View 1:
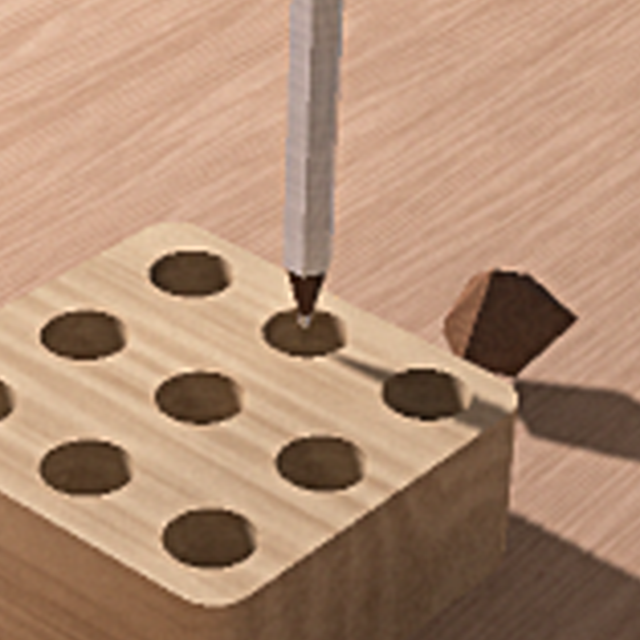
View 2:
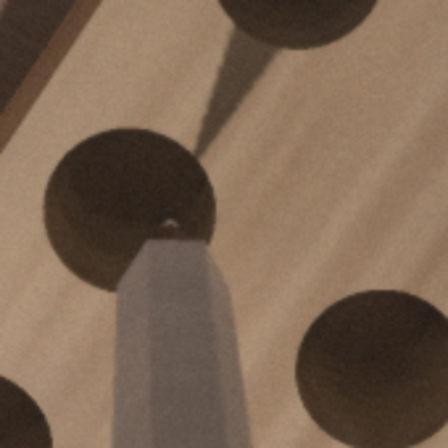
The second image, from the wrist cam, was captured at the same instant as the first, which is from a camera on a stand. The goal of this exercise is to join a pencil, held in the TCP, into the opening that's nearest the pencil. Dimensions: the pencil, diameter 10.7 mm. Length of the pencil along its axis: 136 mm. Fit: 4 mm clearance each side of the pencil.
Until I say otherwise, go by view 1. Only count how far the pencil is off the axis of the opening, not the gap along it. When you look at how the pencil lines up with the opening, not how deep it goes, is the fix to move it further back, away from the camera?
Yes

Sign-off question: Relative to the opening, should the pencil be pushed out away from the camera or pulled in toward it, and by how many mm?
Out away from the camera, 4.5 mm

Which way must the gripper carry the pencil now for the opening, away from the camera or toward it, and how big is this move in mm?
Away from the camera, 4.5 mm.

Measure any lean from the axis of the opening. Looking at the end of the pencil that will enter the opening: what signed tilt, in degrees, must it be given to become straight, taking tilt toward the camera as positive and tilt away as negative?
3°

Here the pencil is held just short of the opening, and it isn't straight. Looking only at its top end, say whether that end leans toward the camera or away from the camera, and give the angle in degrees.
Toward the camera, 3°
